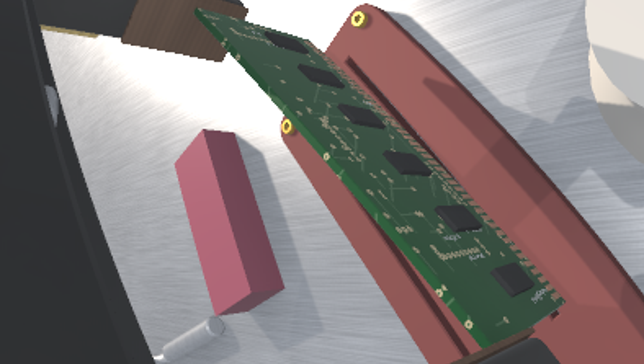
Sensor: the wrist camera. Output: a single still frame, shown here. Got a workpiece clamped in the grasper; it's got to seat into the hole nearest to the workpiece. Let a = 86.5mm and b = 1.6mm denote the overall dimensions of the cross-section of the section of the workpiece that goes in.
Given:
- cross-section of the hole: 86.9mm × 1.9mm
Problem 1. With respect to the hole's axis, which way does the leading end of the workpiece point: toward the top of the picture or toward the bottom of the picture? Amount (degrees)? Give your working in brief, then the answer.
Leading end at [420, 149]
30 mm back along its center line: [328, 136]
If it were straight, that would be at [318, 133]
The difference has a component of 2.0 px toward the bottom of the picture
At about 5.97 px/mm, that's 2.0 / 5.97 = 0.3 mm
Its back end leans asin(0.3 / 30) = 1° that way, so its leading end points toward the top of the picture
Answer: 1° up
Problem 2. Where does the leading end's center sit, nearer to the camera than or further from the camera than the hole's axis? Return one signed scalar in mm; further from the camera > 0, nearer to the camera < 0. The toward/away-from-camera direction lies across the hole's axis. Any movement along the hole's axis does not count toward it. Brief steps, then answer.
Leading end at [420, 149], hole at [440, 167]
Gap along the axis ≈ 13.4 mm
Pushed straight in, it lands at [452, 155]
Its miss has a component of 10.0 px nearer to the camera
Scale that way ≈ 3.62 px/mm
Offset = 10.0 / 3.62 = 2.8 mm
Answer: -2.8
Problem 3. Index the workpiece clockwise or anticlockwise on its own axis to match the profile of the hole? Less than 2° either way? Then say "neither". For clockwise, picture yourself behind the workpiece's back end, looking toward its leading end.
clockwise
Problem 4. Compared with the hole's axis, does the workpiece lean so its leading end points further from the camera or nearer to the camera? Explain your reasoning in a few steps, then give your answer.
Leading end at [420, 149]
30 mm back along its center line: [328, 136]
If it were straight, that would be at [318, 133]
The difference has a component of 9.4 px nearer to the camera
At about 4.21 px/mm, that's 9.4 / 4.21 = 2.2 mm
Its back end leans asin(2.2 / 30) = 4° that way, so its leading end points further from the camera
Answer: further
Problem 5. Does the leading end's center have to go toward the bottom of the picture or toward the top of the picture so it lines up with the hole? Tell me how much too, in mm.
3.2 mm down
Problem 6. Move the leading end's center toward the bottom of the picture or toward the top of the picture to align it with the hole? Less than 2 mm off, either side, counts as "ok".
down
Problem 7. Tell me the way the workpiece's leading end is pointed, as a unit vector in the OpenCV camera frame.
[0.68, -0.04, 0.73]
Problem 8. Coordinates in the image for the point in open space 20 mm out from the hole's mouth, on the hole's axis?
[388, 160]
